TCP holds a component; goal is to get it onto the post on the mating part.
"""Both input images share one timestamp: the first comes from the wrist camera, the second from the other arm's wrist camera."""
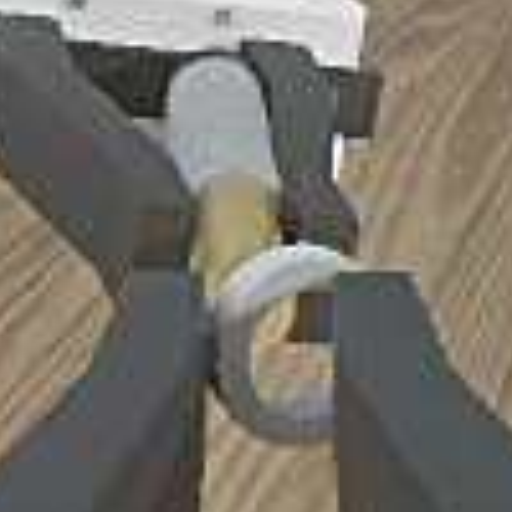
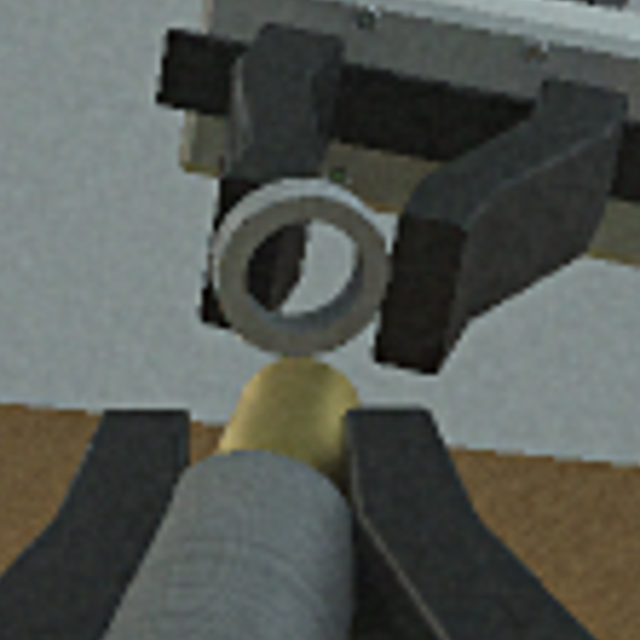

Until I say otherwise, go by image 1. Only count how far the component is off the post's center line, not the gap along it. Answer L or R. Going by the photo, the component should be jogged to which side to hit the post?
L

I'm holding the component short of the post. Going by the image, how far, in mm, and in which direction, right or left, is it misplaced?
5.4 mm, right

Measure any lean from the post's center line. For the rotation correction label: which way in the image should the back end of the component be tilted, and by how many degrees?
Left, 18°

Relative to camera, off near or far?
Near
